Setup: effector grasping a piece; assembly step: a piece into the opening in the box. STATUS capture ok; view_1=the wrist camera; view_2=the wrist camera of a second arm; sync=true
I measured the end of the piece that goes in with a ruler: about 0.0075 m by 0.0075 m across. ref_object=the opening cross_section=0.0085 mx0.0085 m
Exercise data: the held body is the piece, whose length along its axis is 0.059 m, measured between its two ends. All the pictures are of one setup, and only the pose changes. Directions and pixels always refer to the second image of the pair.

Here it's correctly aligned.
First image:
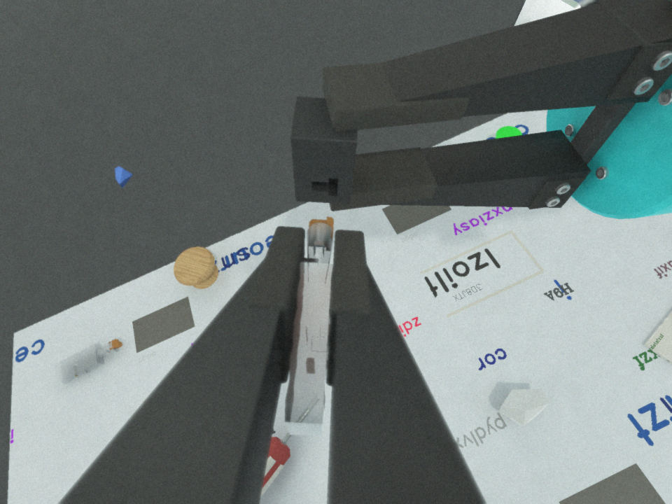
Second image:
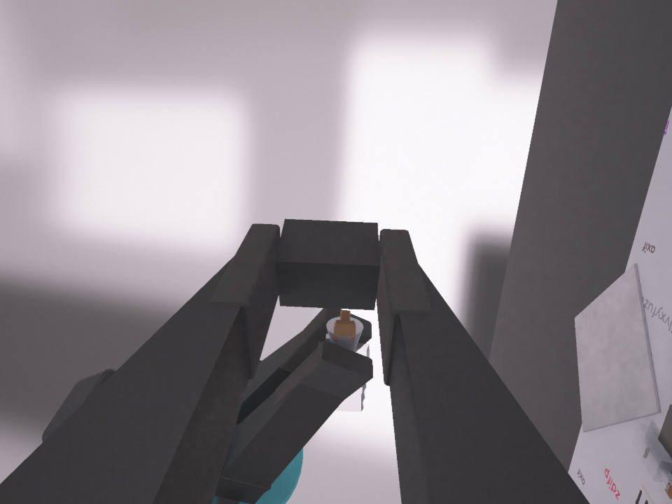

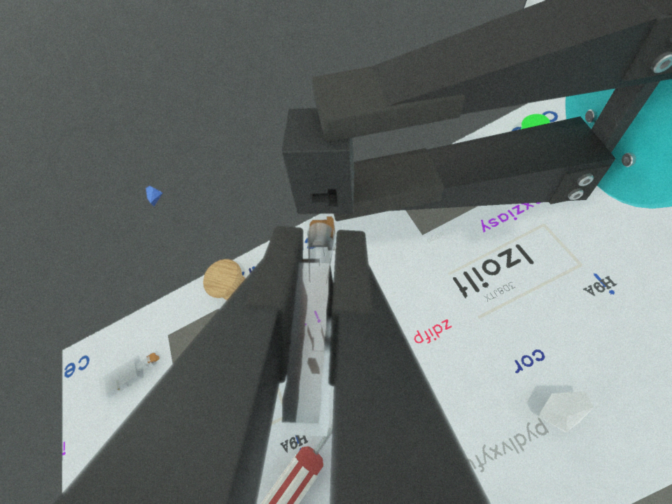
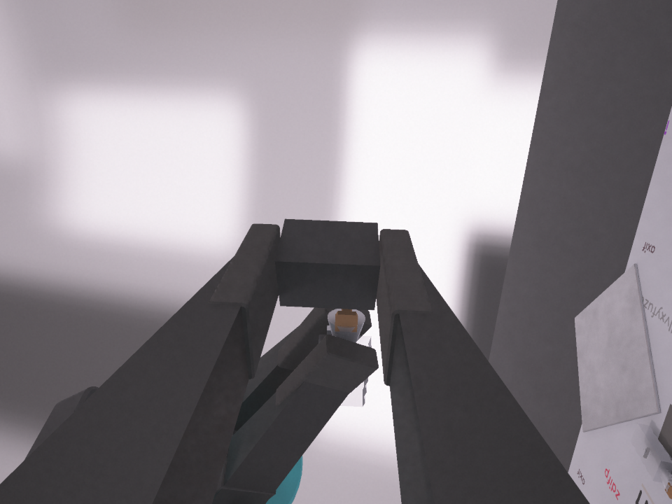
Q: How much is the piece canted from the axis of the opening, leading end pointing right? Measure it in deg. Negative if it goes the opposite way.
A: 0

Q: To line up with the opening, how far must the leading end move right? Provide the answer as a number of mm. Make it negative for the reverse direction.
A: -0.4

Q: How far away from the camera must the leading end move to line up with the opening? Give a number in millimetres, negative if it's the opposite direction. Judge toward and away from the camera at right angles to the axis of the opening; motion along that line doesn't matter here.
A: 0.2

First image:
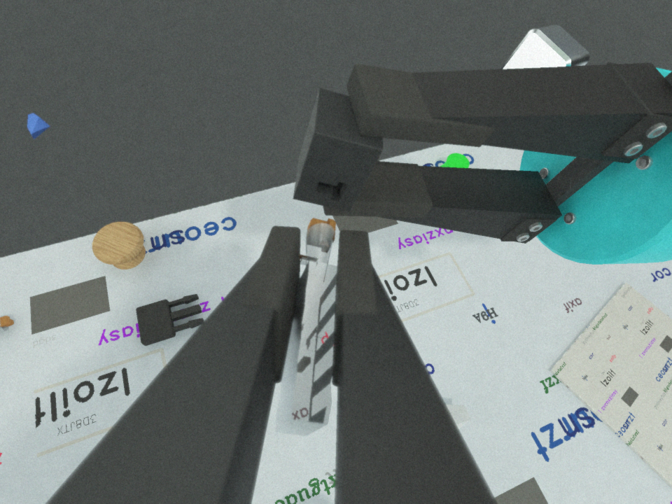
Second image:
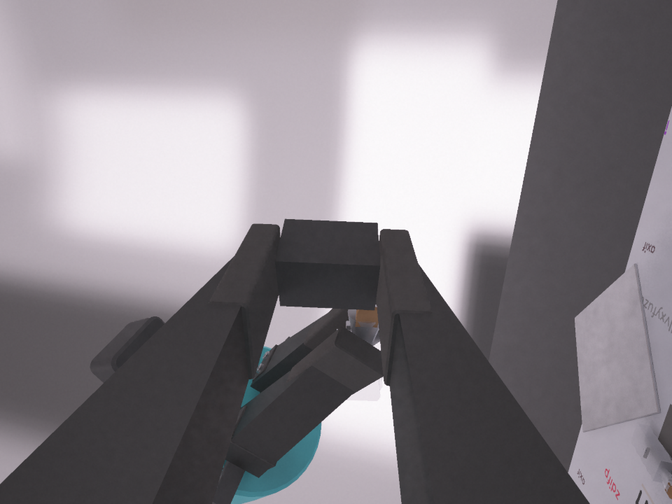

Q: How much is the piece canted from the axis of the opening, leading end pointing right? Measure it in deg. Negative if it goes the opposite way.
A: 1

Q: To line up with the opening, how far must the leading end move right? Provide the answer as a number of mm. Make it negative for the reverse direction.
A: -7.2

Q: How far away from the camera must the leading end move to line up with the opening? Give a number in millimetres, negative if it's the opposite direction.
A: -0.9

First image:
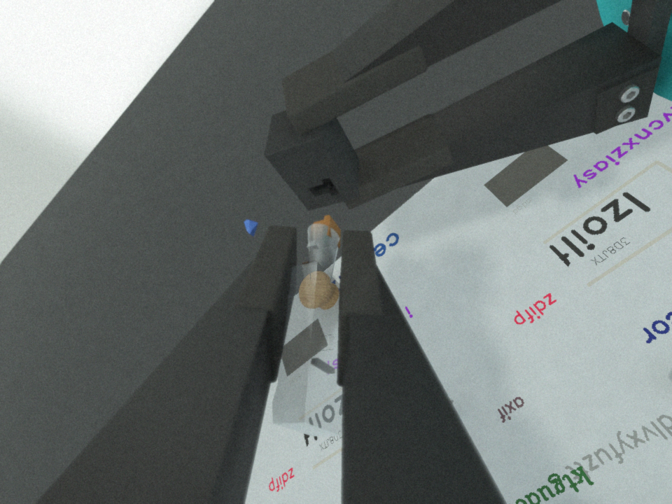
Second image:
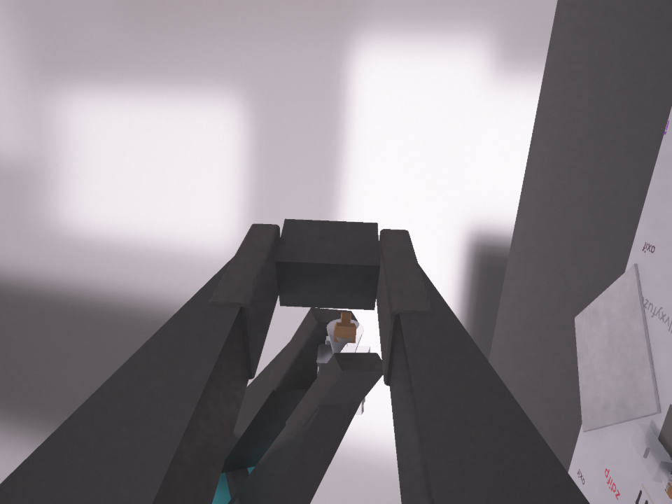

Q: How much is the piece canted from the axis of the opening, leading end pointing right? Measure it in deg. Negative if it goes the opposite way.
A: 0

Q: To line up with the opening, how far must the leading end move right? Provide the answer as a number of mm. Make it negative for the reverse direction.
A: -0.2

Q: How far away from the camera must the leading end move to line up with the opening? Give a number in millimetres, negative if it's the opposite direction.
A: 1.5

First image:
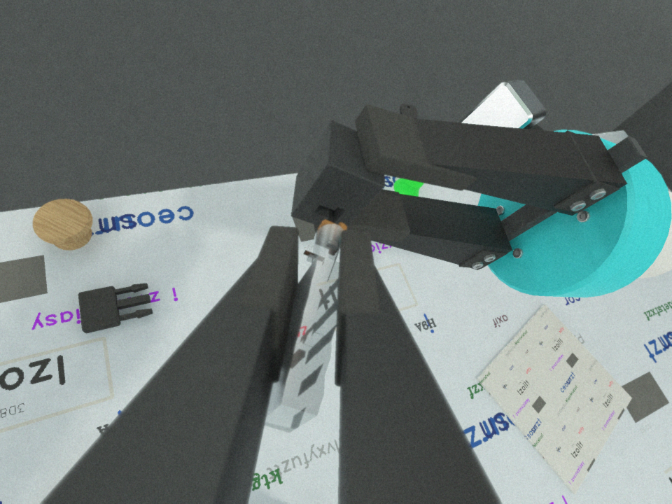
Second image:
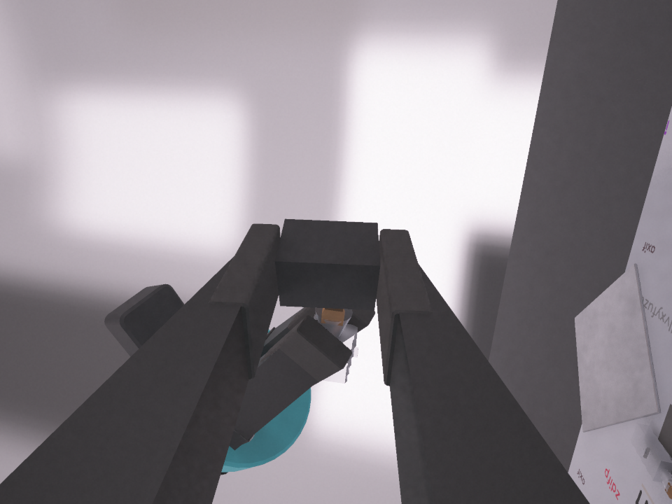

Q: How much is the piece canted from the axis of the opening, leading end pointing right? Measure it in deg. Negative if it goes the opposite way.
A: 3

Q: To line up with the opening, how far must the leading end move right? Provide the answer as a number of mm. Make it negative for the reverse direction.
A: 3.8

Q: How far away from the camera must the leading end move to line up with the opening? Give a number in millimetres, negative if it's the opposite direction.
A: -0.1
